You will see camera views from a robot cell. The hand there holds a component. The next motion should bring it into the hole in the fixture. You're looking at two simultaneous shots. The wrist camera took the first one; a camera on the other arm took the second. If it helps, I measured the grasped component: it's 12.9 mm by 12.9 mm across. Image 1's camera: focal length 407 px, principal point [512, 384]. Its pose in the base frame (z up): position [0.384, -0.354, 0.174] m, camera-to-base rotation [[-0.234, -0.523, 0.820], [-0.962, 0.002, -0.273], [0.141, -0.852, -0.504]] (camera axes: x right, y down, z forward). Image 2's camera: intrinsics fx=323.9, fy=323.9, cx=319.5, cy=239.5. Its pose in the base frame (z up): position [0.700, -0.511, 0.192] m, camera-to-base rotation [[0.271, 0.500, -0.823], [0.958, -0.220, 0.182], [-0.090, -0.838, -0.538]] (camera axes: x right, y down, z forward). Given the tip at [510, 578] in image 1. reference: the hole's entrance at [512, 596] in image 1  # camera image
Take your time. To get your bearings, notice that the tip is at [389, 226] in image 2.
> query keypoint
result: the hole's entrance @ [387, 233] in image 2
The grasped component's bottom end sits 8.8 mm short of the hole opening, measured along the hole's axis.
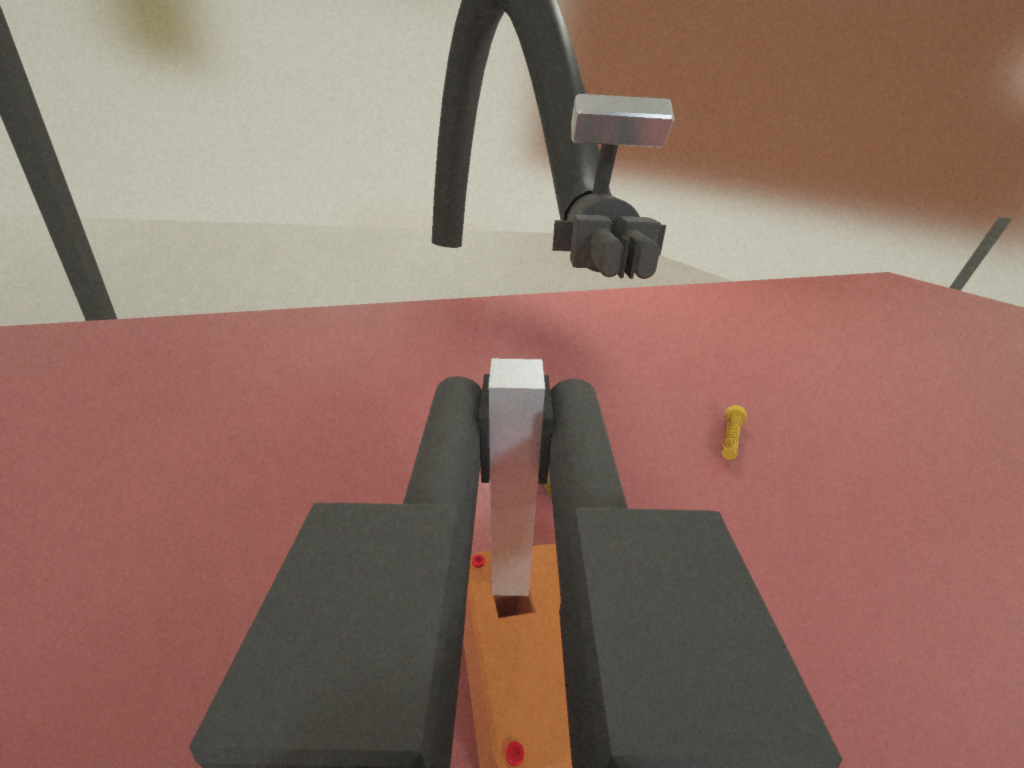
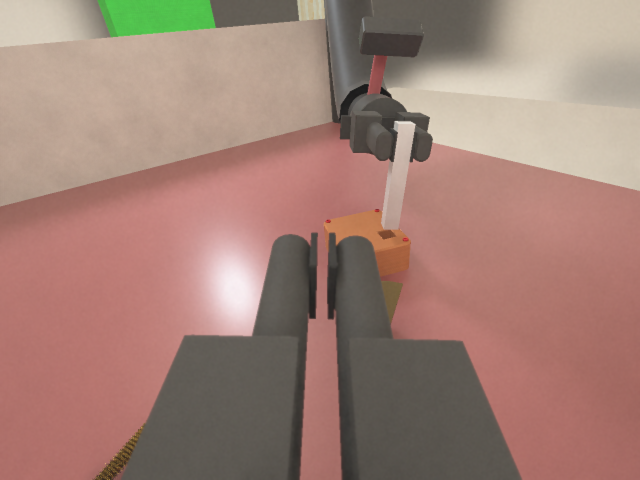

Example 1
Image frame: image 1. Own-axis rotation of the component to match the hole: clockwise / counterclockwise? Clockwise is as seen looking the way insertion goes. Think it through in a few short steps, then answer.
Across its tip, its midline runs from [493, 577] to [528, 578]
Matched to the hole, that would run from [493, 581] to [527, 574]
So it's rolled about 14° clockwise
So: counterclockwise
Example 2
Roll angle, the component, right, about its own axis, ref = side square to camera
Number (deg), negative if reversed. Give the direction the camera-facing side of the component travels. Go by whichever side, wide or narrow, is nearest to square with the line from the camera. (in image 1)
+1
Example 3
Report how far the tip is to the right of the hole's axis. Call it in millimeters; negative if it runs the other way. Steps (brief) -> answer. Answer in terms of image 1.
Tip at [510, 578], hole at [512, 596]
Gap along the axis ≈ 8.8 mm
Pushed straight in, it lands at [507, 592]
Its miss has a component of 5.4 px left
Scale that way ≈ 2.68 px/mm
Offset = 5.4 / 2.68 = 2.0 mm
So: -2.0
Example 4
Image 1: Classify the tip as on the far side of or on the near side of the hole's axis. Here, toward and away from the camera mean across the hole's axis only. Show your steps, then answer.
Image 1: tip at [510, 578], hole at [512, 596]
Image 2: tip at [389, 226], hole at [387, 233]
Let g be the gap along the axis, d the offset away from image 1's camera, and s the offset to the right in image 1
s ≈ -2.0 mm
In image 1 it looks 5.7 mm out along the axis: 0.54 g + 0.84 d + 0.01 s = 5.7
In image 2 it looks 6.9 mm out along the axis: 0.85 g - 0.53 d = 6.9
Solving: g = 8.8 mm, d = 1.1 mm
So: far side
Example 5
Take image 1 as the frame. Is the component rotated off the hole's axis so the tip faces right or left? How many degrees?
right, 6°
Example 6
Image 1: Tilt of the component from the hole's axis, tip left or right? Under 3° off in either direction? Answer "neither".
right
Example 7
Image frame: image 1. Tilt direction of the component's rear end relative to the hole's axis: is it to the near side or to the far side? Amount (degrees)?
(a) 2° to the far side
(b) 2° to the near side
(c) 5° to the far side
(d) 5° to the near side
d
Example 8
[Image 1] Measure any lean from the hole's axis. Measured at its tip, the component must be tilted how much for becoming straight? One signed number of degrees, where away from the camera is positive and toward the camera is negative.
-5°
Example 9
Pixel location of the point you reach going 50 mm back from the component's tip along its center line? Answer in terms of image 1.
[513, 484]
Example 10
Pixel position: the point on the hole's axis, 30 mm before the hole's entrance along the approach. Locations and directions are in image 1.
[524, 544]
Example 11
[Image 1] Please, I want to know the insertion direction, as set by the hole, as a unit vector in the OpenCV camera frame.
[-0.14, 0.85, 0.50]
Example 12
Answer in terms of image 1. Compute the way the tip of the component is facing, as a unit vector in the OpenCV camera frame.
[-0.02, 0.83, 0.56]
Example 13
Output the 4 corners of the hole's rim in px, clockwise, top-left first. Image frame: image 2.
[377, 232], [390, 228], [396, 235], [383, 239]
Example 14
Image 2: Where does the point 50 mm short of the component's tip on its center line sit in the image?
[397, 172]
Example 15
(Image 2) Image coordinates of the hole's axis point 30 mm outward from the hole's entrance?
[387, 204]
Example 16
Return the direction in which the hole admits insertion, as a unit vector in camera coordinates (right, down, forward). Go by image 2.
[0.09, 0.84, 0.54]
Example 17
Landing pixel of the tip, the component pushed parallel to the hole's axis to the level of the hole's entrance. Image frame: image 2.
[389, 234]
